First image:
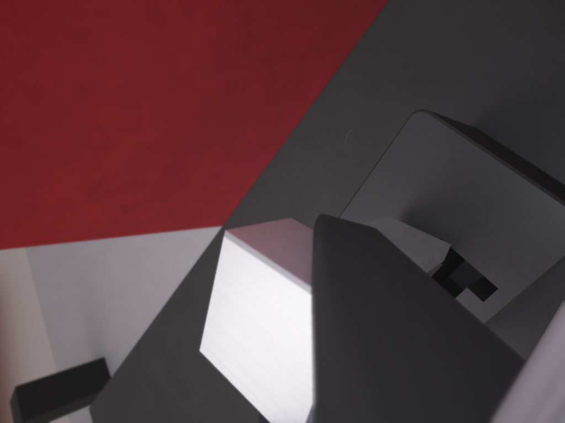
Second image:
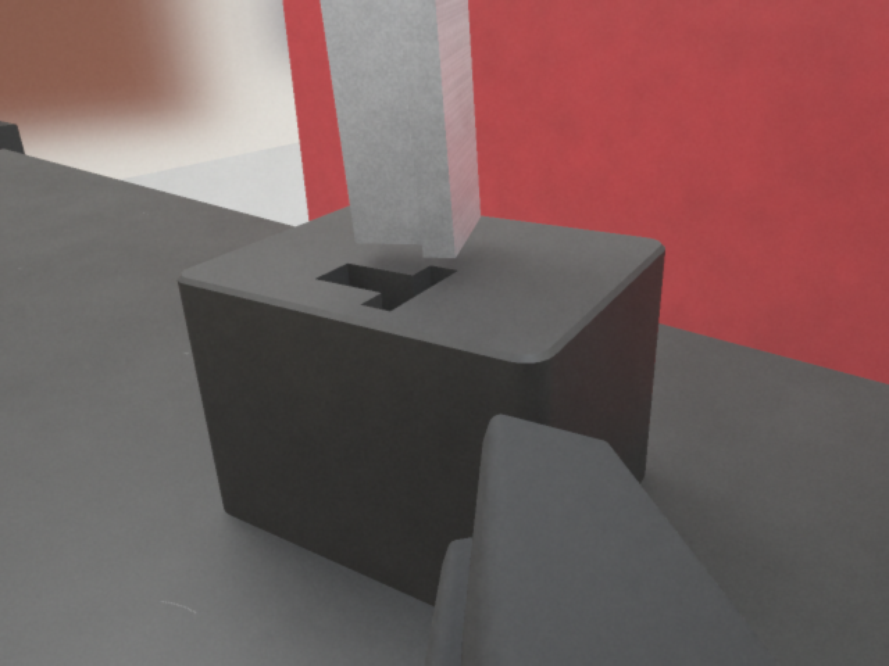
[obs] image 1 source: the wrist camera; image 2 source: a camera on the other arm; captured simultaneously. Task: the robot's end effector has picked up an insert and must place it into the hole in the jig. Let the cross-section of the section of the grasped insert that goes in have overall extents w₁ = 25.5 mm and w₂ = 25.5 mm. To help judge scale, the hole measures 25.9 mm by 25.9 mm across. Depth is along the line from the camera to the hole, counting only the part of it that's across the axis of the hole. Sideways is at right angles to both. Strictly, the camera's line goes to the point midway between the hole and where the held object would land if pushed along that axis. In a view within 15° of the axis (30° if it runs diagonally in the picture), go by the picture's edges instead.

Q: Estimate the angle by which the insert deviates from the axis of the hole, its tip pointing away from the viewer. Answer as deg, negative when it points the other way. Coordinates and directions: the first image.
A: 1

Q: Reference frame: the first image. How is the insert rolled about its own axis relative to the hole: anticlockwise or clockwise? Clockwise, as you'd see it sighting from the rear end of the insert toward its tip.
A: anticlockwise

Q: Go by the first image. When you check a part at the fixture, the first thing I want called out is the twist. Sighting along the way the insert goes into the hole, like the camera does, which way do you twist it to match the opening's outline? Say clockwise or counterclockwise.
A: clockwise

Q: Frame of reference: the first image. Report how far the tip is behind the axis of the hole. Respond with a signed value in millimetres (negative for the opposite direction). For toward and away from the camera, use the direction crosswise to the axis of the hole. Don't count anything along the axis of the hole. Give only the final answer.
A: 6

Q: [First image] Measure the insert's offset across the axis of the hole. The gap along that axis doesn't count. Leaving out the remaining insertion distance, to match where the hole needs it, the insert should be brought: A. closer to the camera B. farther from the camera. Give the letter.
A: A

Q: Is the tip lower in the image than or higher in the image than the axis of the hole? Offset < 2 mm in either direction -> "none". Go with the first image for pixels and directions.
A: higher

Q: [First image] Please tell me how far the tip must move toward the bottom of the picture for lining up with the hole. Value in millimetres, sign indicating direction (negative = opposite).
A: 15

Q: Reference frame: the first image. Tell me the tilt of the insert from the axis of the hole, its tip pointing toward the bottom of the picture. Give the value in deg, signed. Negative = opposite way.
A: -4

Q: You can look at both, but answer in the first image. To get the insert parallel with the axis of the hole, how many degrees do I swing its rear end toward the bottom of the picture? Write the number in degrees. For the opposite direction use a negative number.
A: -4
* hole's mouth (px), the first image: [445, 285]
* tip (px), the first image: [407, 258]
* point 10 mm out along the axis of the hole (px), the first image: [435, 290]
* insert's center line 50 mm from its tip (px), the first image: [342, 292]
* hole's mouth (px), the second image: [377, 279]
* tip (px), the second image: [415, 235]
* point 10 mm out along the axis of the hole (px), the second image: [373, 235]
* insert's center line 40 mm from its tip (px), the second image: [396, 53]
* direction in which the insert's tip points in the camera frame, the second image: [0.08, 0.88, 0.47]
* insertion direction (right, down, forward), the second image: [0.04, 0.91, 0.42]
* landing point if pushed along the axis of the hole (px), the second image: [416, 257]
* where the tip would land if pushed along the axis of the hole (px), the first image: [412, 256]

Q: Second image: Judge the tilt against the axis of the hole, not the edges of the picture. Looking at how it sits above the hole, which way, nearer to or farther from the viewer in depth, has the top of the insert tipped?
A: Toward the viewer

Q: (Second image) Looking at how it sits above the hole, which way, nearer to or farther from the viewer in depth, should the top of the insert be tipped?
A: Away from the viewer

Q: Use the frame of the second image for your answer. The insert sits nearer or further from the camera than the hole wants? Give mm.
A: Further, 13 mm.

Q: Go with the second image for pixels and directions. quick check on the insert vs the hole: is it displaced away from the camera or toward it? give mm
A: away from the camera, 13 mm
